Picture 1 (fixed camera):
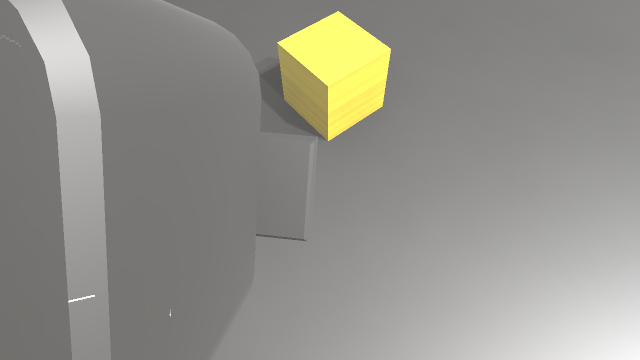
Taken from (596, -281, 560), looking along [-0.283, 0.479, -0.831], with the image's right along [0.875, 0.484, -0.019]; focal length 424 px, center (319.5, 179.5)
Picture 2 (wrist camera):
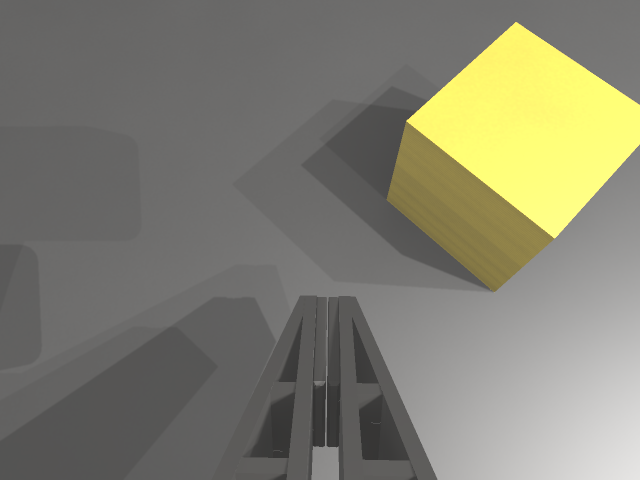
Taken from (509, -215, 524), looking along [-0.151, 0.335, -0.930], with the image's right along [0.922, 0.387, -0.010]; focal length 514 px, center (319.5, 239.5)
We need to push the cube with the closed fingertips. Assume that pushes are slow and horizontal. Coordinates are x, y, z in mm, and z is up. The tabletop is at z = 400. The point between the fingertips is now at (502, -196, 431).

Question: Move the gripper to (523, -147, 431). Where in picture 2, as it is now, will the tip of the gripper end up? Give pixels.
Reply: (512, 146)

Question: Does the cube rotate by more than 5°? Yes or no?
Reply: No
